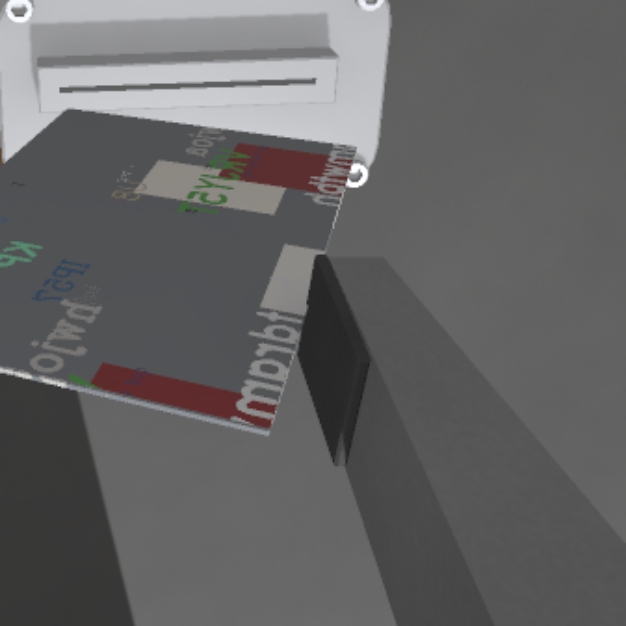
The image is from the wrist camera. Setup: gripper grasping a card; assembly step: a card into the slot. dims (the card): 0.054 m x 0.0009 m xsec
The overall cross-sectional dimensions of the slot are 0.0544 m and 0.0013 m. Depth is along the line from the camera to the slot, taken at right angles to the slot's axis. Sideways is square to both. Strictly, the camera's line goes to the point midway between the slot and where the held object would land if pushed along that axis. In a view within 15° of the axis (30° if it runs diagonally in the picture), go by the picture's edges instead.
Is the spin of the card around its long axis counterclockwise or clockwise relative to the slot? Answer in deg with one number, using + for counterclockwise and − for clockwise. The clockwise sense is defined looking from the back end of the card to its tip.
-2.2

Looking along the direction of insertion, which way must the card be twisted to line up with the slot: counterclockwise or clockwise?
counterclockwise

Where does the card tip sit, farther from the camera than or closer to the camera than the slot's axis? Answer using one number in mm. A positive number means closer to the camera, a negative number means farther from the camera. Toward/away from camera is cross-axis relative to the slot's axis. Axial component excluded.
1.4

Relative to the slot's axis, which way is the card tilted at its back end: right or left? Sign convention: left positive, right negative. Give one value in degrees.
19.7

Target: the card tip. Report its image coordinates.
[205, 128]

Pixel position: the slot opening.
[187, 85]

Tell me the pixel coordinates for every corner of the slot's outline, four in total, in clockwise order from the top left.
[64, 86], [311, 78], [310, 84], [64, 92]

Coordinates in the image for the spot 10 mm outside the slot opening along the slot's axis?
[194, 100]

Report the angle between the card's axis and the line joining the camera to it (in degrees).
23.1

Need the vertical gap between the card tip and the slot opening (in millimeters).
29.5

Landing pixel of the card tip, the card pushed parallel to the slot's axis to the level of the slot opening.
[183, 80]
